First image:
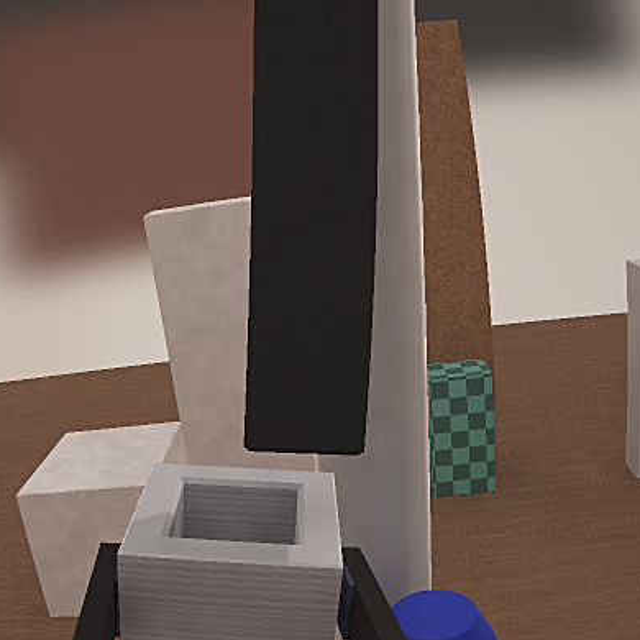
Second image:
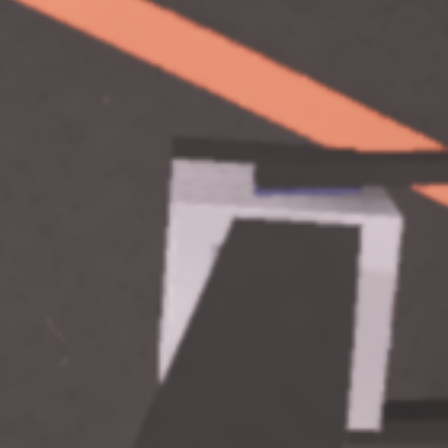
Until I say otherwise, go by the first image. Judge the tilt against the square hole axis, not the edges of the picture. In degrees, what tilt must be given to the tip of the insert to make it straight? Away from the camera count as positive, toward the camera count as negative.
+8.5°
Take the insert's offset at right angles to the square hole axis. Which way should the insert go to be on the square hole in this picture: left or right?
left
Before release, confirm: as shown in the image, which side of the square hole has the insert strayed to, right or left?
Right
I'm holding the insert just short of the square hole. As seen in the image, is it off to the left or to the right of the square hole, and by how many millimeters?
To the right, 9.7 mm
